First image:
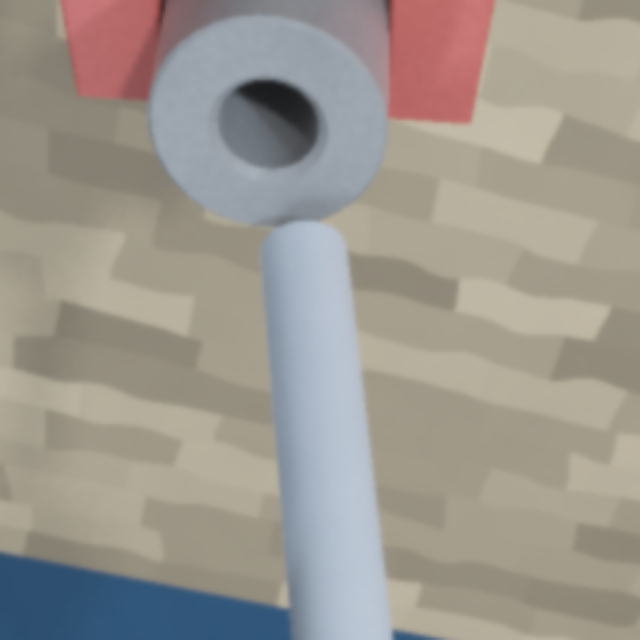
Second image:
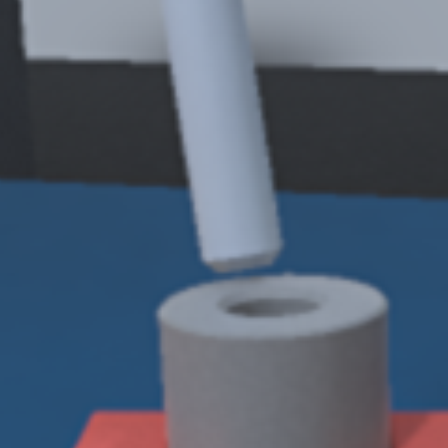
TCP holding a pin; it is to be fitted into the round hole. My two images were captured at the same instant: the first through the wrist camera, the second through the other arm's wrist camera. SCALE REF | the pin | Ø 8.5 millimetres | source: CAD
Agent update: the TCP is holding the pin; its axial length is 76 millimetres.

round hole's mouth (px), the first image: [268, 130]
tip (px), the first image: [302, 240]
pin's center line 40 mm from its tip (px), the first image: [337, 591]
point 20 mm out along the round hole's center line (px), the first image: [254, 268]
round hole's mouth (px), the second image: [273, 301]
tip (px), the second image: [244, 267]
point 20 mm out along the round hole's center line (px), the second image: [264, 95]
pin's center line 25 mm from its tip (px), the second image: [207, 33]
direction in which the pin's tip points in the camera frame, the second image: [0.15, 0.99, 0.07]
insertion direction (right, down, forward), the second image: [0.04, 0.97, 0.24]
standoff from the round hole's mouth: 0.7 mm
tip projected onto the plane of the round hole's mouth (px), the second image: [245, 274]
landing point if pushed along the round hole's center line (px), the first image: [302, 236]
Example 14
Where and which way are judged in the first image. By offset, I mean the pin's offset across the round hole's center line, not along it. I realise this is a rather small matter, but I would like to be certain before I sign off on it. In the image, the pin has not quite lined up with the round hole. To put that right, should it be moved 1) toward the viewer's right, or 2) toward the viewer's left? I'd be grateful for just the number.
2
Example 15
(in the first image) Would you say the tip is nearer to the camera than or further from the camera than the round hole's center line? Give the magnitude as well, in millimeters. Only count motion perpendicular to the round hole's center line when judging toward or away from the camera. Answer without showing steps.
further, 11.4 mm
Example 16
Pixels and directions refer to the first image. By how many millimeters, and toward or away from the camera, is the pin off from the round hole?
11.4 mm away from the camera.
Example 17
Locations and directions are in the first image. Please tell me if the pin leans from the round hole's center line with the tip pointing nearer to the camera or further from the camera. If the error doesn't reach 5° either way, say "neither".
nearer
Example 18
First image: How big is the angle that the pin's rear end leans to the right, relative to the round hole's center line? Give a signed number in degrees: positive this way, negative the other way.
8
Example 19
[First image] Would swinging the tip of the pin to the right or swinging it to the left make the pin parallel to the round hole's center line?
right
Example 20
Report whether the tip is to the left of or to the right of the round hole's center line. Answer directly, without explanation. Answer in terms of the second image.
left
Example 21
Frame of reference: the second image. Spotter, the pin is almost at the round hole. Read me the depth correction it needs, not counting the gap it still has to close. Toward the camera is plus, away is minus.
+11.8 mm
